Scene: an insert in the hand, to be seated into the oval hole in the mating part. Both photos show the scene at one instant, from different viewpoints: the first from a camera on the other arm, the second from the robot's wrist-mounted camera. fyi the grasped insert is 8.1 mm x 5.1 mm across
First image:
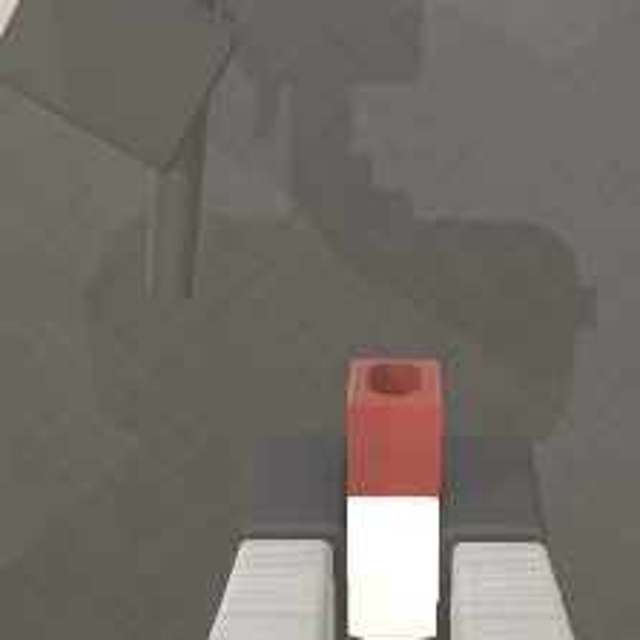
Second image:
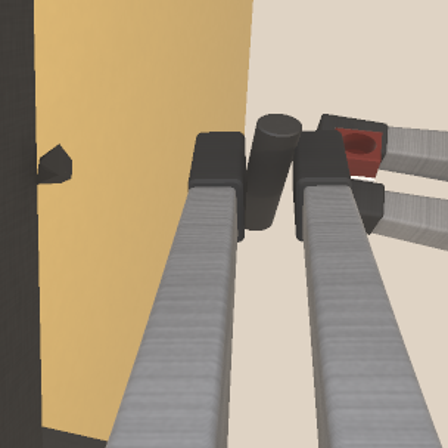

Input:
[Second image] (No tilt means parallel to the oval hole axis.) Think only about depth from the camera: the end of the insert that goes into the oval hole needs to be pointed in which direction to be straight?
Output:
Away from the camera
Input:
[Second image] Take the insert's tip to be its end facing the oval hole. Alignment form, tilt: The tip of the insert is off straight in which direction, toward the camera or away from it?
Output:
The tip is off straight by 8° toward the camera.
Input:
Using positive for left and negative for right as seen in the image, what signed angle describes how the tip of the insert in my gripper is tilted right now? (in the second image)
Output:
8°
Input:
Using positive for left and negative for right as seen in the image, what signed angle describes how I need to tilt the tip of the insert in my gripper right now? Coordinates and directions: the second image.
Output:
-8°
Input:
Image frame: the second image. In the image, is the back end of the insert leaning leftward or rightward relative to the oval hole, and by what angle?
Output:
Rightward, 8°
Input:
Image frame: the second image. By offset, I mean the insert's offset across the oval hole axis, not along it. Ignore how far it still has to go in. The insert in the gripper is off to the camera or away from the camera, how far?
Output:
To the camera, 23 mm.
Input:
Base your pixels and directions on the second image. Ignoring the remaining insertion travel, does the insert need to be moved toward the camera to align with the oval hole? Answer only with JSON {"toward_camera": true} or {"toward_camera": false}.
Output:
{"toward_camera": false}
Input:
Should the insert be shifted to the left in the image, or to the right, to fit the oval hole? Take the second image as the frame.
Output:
It should be shifted to the right.
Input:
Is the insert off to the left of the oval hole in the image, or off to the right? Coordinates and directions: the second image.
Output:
It's off to the left.
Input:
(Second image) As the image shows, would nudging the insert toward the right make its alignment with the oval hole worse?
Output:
No
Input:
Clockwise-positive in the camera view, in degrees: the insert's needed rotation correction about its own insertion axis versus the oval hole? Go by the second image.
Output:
8°
